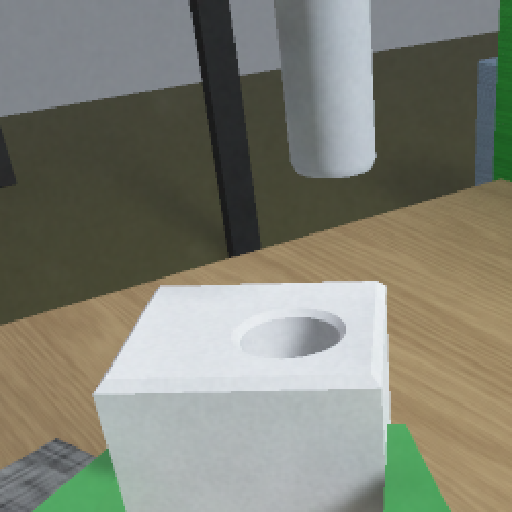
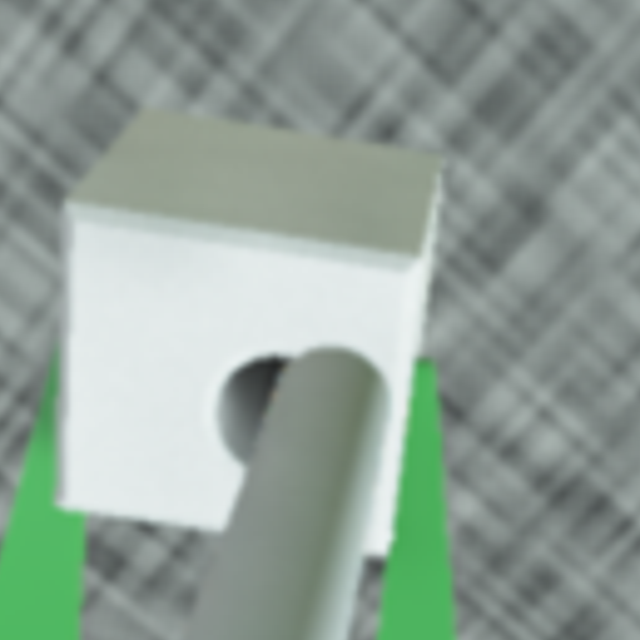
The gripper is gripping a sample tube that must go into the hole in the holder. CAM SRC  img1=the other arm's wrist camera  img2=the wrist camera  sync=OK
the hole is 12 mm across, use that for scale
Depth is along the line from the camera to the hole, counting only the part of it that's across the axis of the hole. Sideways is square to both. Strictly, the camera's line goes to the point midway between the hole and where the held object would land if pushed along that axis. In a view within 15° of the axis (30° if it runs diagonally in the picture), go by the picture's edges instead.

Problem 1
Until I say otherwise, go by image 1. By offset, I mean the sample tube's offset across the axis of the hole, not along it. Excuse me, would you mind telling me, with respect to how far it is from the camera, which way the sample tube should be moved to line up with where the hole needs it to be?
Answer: Nearer the camera
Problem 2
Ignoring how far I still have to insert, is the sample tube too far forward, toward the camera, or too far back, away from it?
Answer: It's too far back.
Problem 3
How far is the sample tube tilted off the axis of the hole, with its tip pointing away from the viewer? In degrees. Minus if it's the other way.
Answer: 0
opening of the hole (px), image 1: (289, 332)
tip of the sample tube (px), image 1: (333, 167)
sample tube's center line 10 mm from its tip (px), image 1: (326, 71)
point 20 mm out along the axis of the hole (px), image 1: (269, 156)
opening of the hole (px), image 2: (278, 421)
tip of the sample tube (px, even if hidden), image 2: (334, 399)
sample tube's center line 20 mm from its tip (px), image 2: (310, 486)
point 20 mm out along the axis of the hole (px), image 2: (250, 500)
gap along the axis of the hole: 16.5 mm
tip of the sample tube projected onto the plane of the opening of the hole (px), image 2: (351, 340)
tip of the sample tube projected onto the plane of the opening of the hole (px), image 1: (342, 301)
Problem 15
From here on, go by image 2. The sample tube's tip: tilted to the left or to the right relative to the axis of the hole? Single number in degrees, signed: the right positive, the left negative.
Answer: 0
